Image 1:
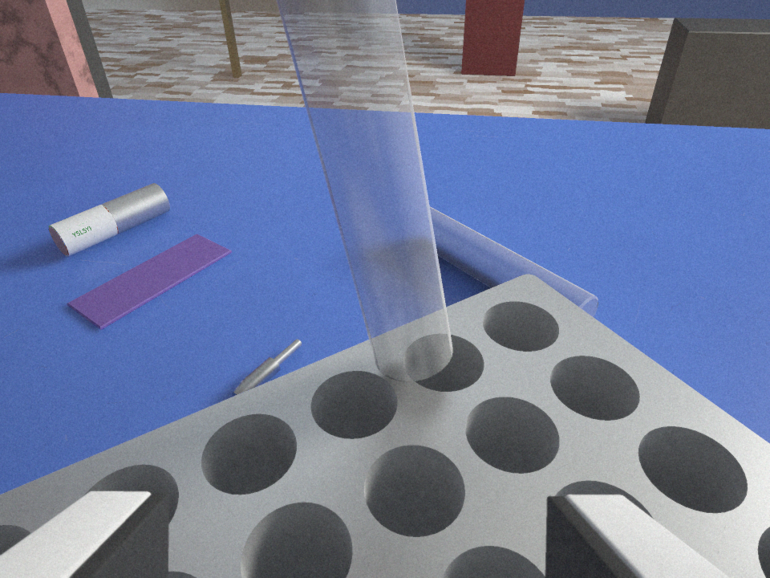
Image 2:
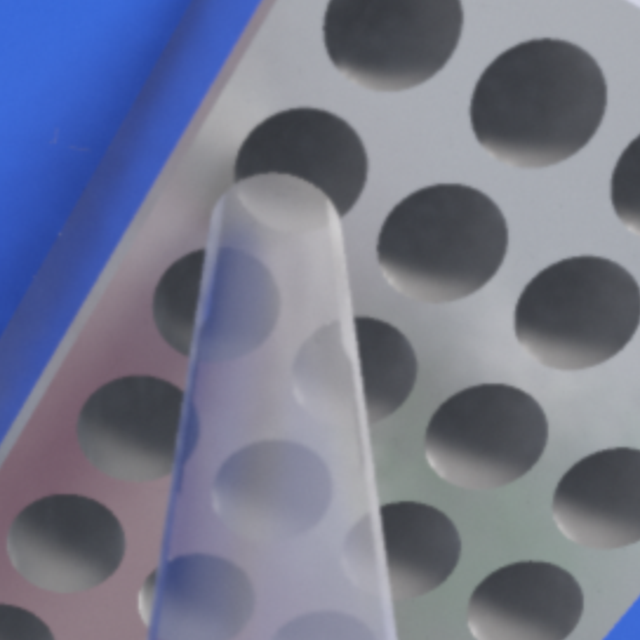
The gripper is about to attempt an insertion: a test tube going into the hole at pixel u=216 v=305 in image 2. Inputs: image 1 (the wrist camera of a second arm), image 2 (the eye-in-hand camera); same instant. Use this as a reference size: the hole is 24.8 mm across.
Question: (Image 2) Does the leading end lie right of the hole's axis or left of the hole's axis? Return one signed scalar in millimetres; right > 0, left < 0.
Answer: 14.6
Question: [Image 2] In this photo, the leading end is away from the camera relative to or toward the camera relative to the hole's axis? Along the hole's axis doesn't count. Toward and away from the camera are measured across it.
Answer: toward
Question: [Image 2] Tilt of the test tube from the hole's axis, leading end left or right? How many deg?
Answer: right, 10 degrees
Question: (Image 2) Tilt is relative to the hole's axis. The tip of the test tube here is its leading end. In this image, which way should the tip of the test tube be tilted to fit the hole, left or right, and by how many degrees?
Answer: Left, 10 degrees
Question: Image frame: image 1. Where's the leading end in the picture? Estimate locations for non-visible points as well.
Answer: [414, 355]
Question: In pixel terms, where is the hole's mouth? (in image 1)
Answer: [354, 402]
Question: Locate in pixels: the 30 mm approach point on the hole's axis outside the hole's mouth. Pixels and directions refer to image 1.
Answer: [347, 324]
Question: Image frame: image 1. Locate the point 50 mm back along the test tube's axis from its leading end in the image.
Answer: [381, 204]
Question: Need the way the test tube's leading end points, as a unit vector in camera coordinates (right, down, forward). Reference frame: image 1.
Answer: [0.20, 0.81, 0.55]
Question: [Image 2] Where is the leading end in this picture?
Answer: [274, 230]
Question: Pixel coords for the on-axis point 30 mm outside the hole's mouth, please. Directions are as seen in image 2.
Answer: [238, 397]
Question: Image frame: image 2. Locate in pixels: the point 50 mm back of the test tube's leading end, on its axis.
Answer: [272, 402]
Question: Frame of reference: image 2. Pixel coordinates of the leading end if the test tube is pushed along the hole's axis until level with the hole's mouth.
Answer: [268, 214]
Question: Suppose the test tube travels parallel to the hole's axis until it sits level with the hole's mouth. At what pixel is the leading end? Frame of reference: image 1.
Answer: [413, 372]
